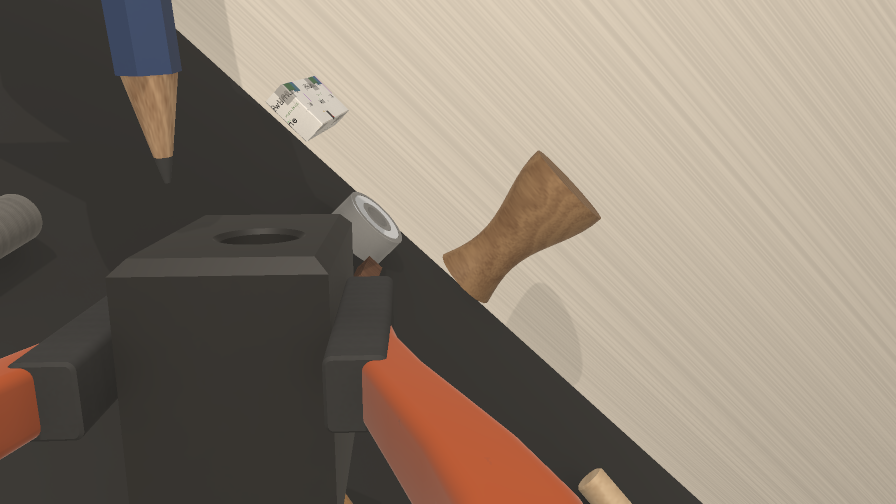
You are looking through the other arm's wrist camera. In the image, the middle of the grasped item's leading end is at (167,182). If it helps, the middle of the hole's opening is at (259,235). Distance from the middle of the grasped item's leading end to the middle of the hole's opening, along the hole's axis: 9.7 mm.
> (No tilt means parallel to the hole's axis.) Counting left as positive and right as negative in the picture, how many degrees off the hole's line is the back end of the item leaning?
3.9°

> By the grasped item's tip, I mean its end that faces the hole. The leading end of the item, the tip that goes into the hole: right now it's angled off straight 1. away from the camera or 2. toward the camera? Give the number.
1

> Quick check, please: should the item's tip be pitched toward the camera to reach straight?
Yes

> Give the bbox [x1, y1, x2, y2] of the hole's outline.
[218, 229, 300, 243]

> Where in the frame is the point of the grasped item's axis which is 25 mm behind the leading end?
(141,29)

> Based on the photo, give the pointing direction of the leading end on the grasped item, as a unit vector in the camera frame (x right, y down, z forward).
[0.02, 0.94, 0.35]

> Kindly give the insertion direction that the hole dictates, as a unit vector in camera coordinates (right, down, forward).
[0.00, 0.98, 0.21]

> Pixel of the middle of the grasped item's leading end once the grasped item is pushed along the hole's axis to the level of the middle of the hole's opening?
(172,238)

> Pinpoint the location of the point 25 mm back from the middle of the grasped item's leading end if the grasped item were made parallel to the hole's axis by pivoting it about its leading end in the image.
(154,29)

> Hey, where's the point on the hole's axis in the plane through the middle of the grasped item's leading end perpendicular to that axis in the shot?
(256,181)
